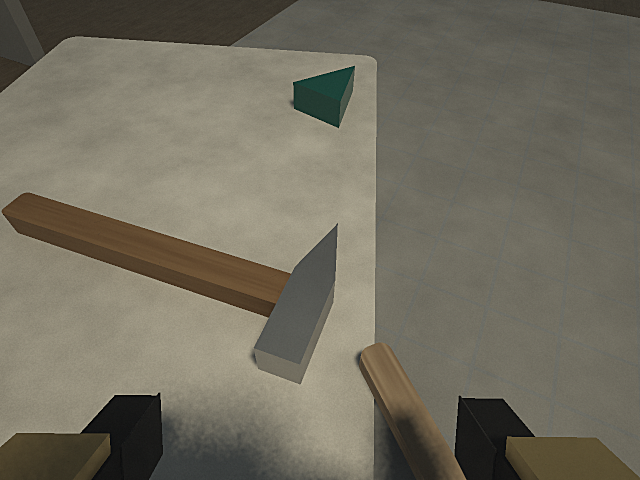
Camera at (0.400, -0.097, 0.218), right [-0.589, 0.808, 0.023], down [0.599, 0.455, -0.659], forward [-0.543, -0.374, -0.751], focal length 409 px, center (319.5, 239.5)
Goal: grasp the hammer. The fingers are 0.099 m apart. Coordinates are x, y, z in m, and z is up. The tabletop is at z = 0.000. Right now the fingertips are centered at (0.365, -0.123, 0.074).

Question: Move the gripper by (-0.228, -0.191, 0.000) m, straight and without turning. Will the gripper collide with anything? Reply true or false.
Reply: false

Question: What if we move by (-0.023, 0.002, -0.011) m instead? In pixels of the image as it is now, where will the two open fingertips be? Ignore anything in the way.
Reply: (220, 384) and (477, 387)

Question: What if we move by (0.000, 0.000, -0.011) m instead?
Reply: (170, 433) and (447, 435)

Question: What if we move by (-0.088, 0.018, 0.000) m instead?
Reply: (351, 279) and (576, 282)

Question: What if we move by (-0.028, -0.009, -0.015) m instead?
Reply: (211, 362) and (452, 365)

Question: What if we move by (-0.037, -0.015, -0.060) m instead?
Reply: (232, 381) and (426, 383)

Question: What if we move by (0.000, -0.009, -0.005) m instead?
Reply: (149, 412) and (429, 414)

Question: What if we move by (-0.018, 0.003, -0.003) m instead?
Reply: (209, 390) and (481, 392)

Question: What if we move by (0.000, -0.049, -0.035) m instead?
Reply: (110, 380) and (332, 382)
